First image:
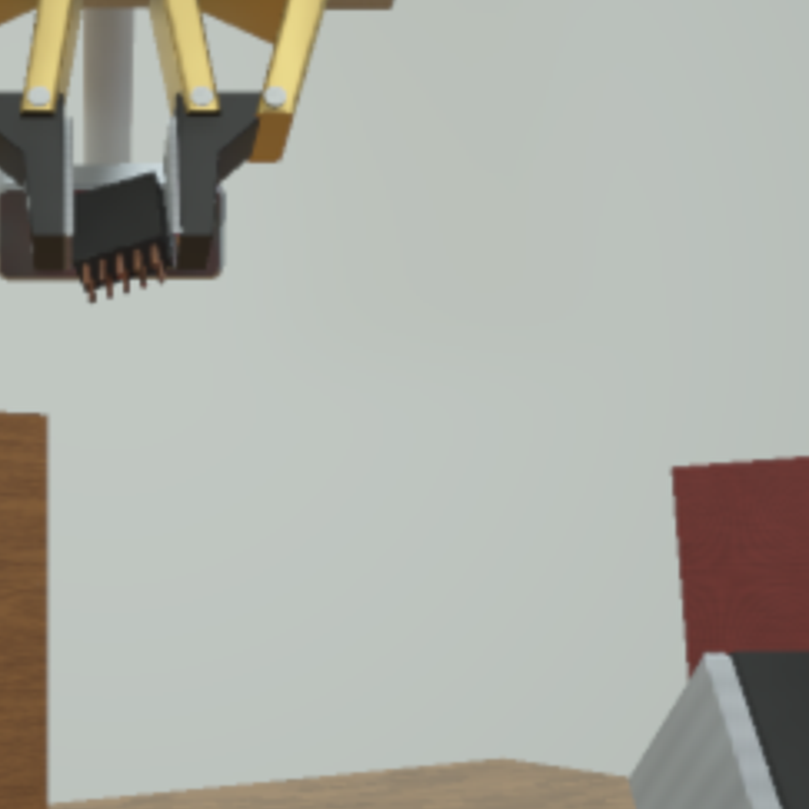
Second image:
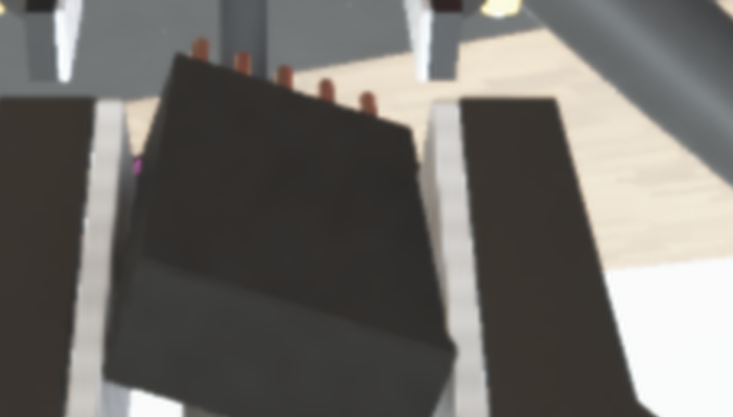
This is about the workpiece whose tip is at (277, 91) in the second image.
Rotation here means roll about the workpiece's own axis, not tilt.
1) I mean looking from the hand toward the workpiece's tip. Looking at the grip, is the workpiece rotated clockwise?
Yes
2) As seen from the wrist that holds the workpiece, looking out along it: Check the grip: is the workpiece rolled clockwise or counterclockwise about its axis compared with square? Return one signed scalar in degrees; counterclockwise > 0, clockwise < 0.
-18.9
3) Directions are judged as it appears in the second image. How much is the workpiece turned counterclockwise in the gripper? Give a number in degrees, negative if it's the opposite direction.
-18.9
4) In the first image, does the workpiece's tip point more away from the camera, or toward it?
Toward
